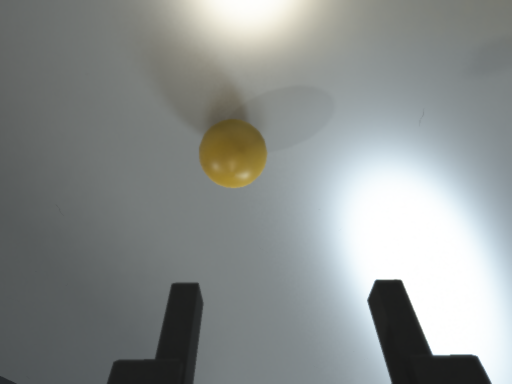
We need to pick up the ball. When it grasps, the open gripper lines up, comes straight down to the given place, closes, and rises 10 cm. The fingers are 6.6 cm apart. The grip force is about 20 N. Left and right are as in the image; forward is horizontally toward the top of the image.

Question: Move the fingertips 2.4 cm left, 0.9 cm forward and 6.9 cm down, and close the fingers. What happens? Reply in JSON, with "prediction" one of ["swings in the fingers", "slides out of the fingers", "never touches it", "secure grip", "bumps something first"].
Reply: {"prediction": "slides out of the fingers"}

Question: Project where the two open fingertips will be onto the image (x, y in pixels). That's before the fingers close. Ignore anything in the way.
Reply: (170, 167) and (293, 165)

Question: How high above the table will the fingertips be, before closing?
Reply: 3.1 cm
